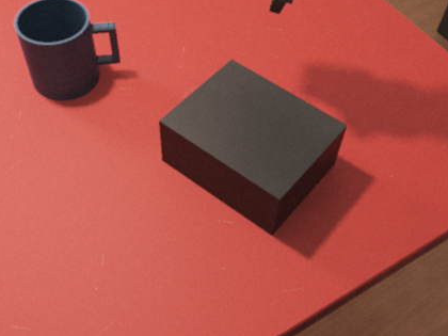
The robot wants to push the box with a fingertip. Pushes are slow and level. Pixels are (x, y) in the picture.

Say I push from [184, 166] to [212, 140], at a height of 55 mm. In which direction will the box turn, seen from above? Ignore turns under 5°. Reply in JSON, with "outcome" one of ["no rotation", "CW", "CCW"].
{"outcome": "CW"}
